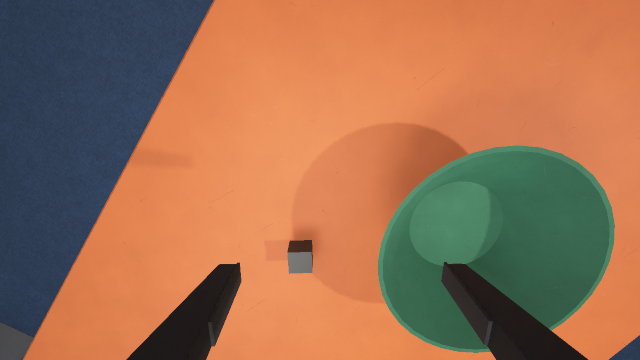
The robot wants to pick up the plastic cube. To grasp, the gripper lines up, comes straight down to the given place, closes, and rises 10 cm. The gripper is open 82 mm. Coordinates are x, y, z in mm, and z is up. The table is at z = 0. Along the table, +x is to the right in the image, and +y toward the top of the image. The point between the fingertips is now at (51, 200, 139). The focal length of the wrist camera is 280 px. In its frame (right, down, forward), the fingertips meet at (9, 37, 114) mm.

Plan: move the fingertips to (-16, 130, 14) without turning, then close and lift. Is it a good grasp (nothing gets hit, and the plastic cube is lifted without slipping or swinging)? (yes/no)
no

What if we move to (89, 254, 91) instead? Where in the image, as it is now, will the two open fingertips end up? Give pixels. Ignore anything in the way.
(329, 126) and (486, 127)

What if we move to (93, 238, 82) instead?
(336, 153) and (480, 153)

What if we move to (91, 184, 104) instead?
(333, 259) and (483, 259)

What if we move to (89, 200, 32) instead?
(325, 189) and (431, 189)

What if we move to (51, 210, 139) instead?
(238, 250) and (445, 249)

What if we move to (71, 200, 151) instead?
(285, 292) and (510, 291)

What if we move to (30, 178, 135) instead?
(198, 311) and (383, 310)

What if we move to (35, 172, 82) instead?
(241, 257) and (372, 257)
